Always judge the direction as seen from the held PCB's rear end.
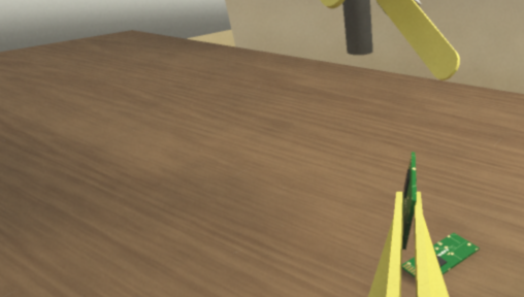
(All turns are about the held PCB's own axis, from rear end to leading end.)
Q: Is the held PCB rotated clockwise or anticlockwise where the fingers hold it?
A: Clockwise
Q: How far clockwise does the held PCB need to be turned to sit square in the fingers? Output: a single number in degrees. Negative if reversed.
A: -10
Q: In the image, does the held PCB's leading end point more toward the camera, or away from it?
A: Away
